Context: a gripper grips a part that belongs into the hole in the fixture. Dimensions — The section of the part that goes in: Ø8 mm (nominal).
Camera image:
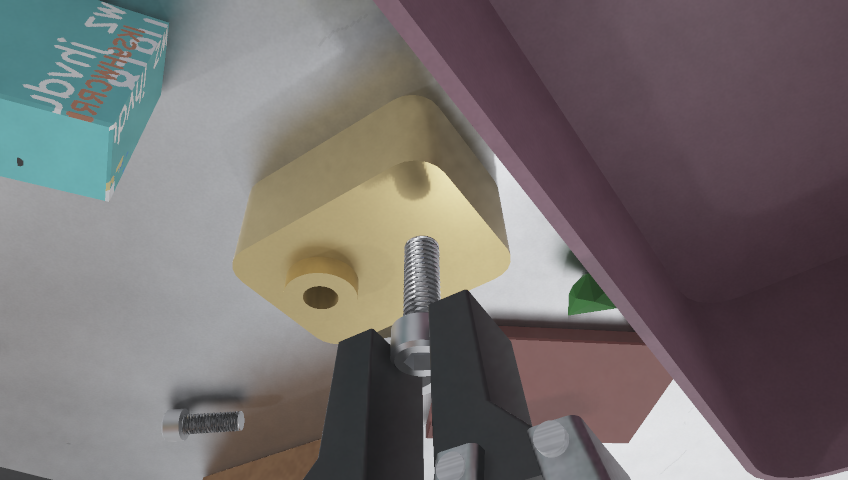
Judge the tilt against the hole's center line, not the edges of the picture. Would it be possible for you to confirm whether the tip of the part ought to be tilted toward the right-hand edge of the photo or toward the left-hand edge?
It ought to be tilted toward the left-hand edge.

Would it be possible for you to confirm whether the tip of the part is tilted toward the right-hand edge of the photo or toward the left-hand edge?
It is tilted toward the right-hand edge.

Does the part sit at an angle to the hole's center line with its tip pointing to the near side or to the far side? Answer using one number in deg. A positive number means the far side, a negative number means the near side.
-2

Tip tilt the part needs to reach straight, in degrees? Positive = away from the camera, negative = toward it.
+2°

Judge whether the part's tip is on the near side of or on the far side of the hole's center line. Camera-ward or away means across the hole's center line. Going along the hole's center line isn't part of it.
near side

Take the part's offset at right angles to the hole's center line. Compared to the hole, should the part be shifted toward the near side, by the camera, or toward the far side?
Toward the far side, 25 mm.

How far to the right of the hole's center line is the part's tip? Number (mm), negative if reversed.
24

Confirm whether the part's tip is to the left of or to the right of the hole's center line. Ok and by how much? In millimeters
right, 24 mm

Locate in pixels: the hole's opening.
[320, 297]

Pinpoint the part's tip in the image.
[421, 246]

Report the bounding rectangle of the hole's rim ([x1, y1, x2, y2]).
[302, 286, 338, 309]

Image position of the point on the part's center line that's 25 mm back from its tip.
[422, 340]

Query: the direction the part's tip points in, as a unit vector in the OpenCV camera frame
[0.00, -0.73, 0.68]

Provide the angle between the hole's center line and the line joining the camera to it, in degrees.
50°

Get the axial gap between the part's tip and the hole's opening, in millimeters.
6 mm

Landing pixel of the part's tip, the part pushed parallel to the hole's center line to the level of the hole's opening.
[421, 229]

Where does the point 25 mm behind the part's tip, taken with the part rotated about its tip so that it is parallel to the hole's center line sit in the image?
[426, 337]
